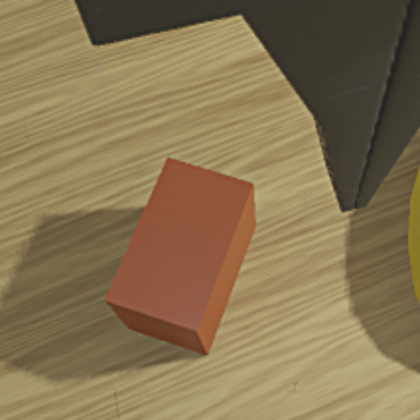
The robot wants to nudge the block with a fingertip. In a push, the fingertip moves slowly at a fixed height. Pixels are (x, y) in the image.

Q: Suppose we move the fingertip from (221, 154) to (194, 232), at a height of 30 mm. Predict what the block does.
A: It slides along with almost no turn.
